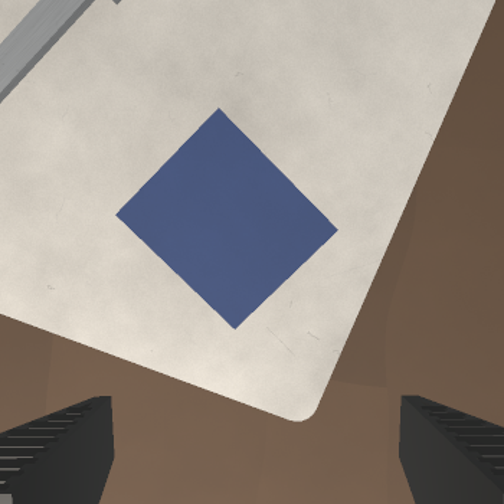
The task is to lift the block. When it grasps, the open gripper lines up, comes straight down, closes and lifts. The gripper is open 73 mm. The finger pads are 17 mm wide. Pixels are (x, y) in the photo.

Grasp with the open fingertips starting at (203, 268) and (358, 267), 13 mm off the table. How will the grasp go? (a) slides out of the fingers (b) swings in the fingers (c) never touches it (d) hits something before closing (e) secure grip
d
